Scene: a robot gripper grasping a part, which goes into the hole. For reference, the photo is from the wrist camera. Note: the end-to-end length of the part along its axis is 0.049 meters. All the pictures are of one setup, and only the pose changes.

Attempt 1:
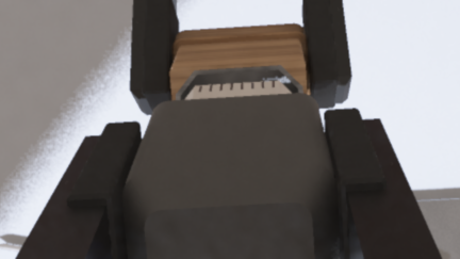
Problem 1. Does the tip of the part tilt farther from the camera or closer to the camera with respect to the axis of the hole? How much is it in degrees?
0 degrees
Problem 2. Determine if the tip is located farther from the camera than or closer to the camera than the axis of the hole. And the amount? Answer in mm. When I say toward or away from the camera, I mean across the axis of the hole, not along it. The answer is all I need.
0.0 mm
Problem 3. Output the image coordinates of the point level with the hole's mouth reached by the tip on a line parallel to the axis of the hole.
(239, 97)

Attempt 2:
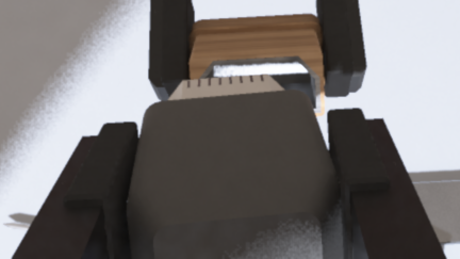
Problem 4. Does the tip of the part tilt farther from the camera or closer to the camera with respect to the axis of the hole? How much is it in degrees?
2 degrees closer
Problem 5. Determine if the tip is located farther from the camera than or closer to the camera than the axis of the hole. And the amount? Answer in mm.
0.4 mm closer
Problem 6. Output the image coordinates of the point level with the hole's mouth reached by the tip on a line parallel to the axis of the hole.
(228, 84)

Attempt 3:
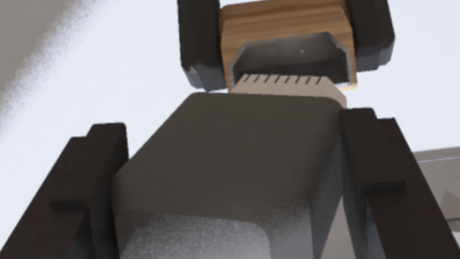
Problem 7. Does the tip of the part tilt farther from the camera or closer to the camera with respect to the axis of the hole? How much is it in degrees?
0 degrees
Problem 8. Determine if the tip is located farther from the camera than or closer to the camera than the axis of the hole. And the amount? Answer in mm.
2.3 mm farther
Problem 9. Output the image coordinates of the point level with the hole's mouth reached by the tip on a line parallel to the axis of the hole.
(284, 76)

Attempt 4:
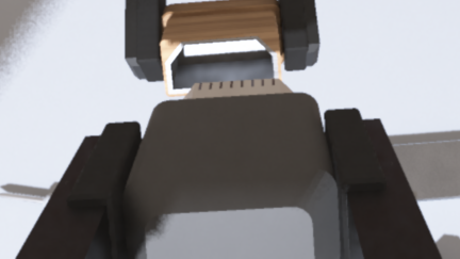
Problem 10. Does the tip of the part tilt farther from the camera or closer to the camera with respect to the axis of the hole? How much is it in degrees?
3 degrees farther
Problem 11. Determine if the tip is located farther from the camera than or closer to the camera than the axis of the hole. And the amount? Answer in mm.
2.5 mm closer
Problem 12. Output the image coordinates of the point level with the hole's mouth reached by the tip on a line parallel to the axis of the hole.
(238, 54)

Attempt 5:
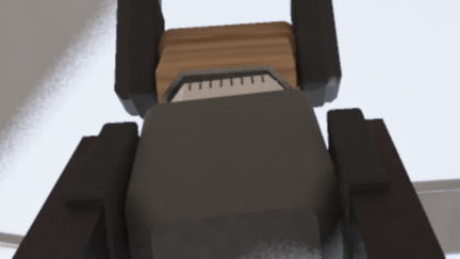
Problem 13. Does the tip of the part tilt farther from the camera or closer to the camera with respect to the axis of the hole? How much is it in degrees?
1 degree closer
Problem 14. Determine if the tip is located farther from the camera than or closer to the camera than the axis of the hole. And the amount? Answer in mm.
0.1 mm farther
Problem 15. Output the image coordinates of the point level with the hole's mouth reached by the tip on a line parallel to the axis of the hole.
(228, 99)

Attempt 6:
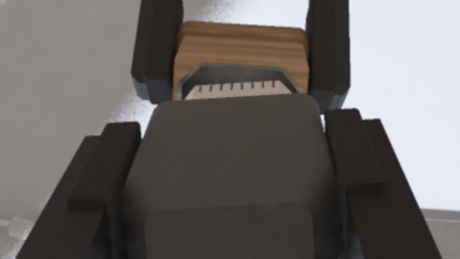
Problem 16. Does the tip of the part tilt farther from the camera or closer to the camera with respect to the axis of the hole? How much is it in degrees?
0 degrees
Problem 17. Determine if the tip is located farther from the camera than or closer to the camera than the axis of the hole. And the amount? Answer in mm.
0.1 mm farther
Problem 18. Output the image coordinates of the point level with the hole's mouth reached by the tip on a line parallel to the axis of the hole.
(239, 94)

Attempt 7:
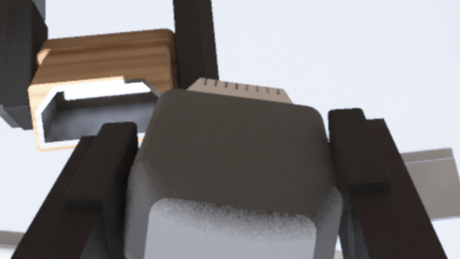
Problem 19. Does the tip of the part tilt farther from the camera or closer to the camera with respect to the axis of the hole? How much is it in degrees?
3 degrees farther
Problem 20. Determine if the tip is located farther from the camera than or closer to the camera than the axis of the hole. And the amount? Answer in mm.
2.7 mm closer
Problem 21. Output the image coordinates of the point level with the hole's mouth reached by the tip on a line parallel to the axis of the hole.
(236, 97)

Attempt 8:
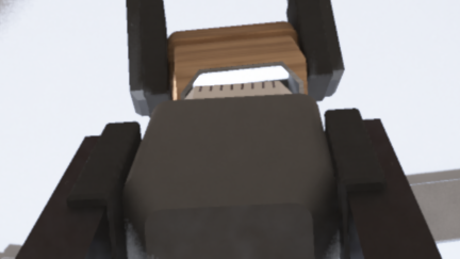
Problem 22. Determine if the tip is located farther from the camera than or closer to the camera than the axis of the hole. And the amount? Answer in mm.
1.4 mm closer
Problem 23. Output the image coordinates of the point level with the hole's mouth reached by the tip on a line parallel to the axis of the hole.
(234, 90)
